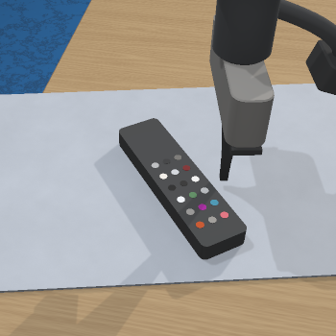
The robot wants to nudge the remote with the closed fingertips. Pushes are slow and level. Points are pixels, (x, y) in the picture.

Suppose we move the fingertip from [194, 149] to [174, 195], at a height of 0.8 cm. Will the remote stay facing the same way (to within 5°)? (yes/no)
yes
